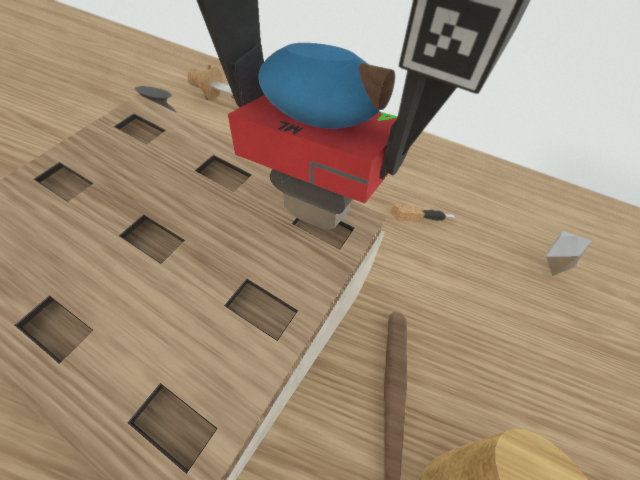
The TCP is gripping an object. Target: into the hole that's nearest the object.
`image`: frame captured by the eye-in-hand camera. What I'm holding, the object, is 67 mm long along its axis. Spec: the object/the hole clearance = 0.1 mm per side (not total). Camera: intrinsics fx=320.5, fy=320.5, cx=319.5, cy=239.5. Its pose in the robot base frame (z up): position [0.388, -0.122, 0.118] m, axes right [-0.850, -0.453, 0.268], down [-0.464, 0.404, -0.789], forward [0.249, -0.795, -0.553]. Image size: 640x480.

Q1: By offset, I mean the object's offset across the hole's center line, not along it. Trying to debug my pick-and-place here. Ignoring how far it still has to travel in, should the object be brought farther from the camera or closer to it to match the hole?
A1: Farther
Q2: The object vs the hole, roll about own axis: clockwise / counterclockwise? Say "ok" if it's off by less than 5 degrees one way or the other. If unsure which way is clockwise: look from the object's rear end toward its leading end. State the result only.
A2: ok
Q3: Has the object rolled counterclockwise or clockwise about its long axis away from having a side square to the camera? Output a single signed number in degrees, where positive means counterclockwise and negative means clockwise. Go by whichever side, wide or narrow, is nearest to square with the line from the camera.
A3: -30
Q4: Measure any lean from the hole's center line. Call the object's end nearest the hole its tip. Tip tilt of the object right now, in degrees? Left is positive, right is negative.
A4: -2°
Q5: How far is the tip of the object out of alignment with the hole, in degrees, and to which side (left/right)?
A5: 2 degrees, right
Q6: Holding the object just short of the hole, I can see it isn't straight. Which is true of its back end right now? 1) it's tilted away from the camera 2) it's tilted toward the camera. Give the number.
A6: 1
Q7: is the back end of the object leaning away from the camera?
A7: yes
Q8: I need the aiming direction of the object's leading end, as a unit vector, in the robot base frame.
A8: [-0.12, -0.28, -0.95]
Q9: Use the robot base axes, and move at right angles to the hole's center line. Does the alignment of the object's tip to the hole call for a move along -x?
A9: yes
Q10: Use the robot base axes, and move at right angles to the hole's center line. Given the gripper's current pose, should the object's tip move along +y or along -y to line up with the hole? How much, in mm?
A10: -y, 3 mm
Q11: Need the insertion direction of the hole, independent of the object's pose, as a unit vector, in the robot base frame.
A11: [0.00, -0.44, -0.90]
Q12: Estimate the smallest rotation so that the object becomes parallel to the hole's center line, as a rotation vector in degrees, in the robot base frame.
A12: [-10, -6, 3]
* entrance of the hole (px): x=323, y=225
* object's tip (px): x=316, y=219
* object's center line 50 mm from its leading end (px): x=319, y=109
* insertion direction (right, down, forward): [-0.04, 0.53, 0.85]
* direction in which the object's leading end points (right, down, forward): [-0.02, 0.70, 0.72]
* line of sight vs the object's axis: 48 degrees
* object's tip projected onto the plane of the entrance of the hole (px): x=316, y=227
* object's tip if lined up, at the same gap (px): x=324, y=217
